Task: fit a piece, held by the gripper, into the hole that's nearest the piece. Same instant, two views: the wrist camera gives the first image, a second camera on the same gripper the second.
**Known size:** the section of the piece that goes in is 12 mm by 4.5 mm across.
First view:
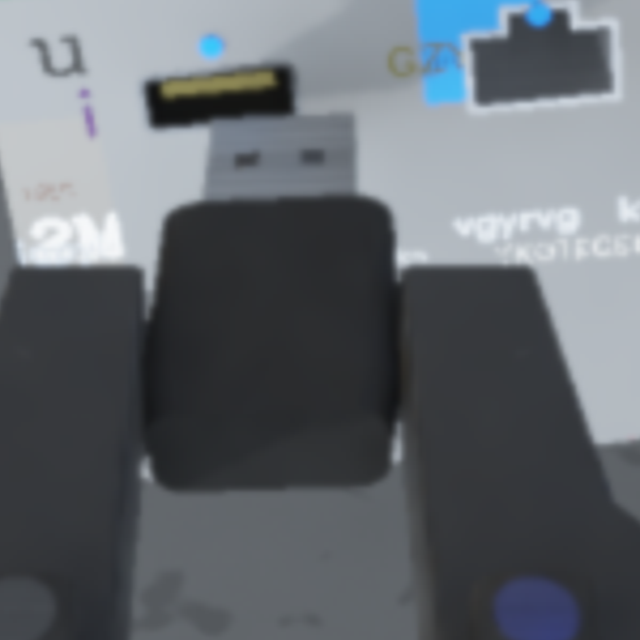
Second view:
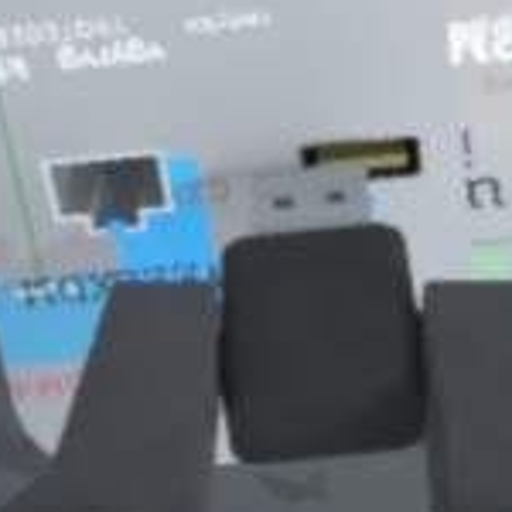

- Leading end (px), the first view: (284, 136)
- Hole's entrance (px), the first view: (219, 98)
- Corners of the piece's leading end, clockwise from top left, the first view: (210, 118), (355, 110), (358, 154), (216, 161)
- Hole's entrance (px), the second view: (361, 161)
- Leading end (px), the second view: (309, 184)
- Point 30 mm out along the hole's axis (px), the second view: (371, 365)
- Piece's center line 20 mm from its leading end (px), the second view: (318, 315)
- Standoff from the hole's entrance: 5 mm
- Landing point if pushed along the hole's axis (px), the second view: (309, 157)
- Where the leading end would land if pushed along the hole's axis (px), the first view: (284, 102)

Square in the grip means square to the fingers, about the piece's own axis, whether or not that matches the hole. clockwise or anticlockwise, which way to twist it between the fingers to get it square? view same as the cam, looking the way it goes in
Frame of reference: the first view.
clockwise

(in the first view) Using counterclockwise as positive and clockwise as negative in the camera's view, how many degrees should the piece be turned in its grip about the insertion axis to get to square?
-5°

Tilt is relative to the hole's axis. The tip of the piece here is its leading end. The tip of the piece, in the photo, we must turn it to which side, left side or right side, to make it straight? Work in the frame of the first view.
left

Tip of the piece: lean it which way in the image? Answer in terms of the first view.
Left
